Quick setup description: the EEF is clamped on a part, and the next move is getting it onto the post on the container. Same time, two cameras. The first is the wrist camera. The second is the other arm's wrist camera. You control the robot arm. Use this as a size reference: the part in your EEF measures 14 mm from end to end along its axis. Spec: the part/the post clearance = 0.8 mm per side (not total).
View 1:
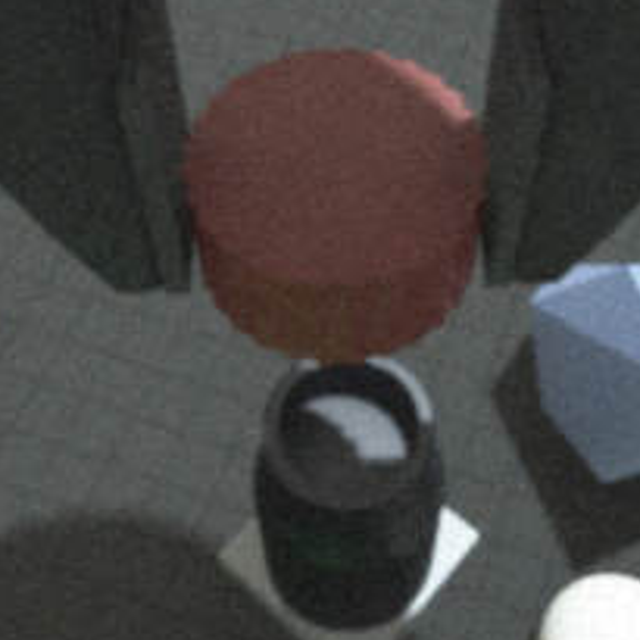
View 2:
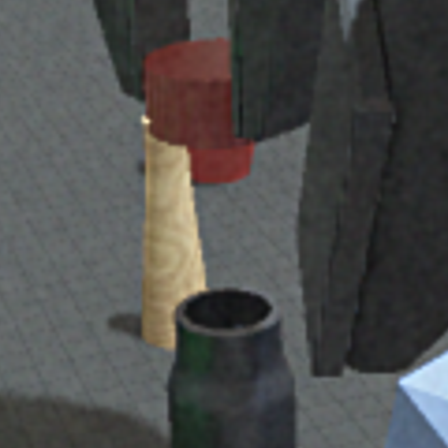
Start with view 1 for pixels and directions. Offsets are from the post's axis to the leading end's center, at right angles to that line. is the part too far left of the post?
yes
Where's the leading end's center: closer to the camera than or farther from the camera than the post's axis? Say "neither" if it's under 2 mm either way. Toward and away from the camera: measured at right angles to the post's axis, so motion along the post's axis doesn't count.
neither
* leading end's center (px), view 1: [337, 242]
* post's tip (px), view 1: [349, 423]
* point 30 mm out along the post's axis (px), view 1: [348, 307]
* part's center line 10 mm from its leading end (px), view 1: [336, 184]
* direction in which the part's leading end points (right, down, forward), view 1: [-0.02, 0.60, 0.80]
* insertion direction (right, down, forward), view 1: [-0.02, 0.60, 0.80]
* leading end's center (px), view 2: [217, 124]
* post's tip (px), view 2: [227, 309]
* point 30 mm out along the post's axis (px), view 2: [222, 182]
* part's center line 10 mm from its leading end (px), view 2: [215, 78]
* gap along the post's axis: 43 mm
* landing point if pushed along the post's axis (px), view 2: [225, 307]
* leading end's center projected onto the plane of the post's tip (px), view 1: [340, 421]
